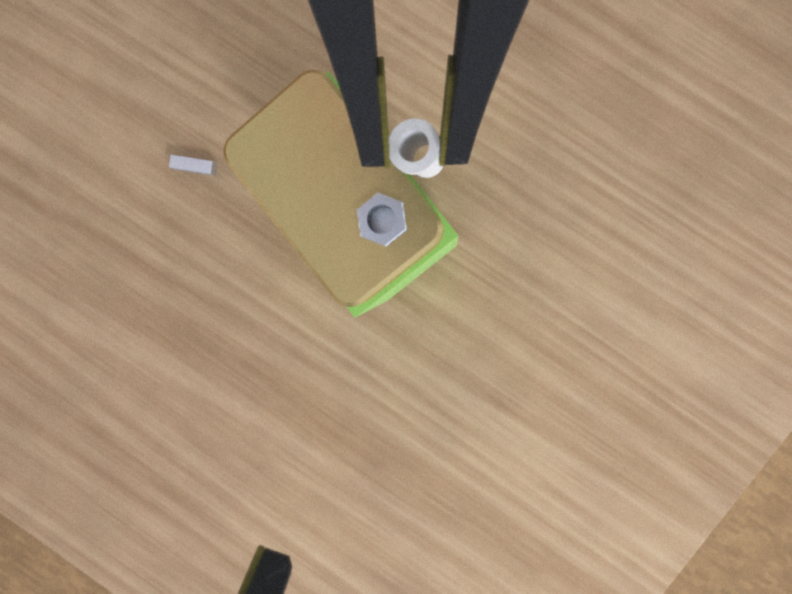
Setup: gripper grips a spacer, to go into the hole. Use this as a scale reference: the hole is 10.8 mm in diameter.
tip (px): (427, 159)
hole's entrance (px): (381, 219)
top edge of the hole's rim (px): (381, 204)
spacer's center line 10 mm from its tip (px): (420, 152)
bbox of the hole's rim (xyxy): [366, 204, 395, 234]
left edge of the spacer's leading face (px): (410, 160)
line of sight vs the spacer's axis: 16°
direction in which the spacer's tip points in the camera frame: [0.24, -0.06, 0.97]
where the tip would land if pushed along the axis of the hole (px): (432, 181)
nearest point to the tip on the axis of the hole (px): (363, 207)
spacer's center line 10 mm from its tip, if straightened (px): (425, 152)
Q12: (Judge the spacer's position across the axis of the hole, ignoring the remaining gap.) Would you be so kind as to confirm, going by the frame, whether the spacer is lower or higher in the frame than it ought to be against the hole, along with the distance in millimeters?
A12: Higher, 14 mm
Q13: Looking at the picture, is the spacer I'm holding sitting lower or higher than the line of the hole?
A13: higher
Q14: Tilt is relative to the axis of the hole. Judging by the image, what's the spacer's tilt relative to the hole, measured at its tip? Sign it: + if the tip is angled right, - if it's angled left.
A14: 9°
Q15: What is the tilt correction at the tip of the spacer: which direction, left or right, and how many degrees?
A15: Left, 9°
